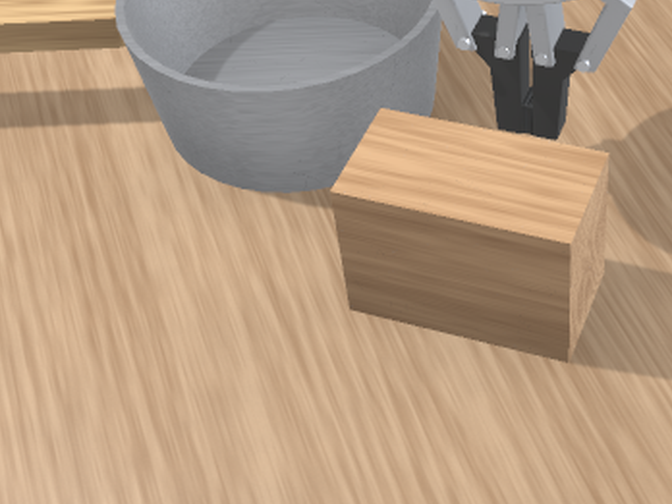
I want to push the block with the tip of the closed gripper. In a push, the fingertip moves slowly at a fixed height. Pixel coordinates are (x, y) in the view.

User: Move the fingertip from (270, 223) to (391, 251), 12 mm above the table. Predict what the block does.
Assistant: It slides along with almost no turn.
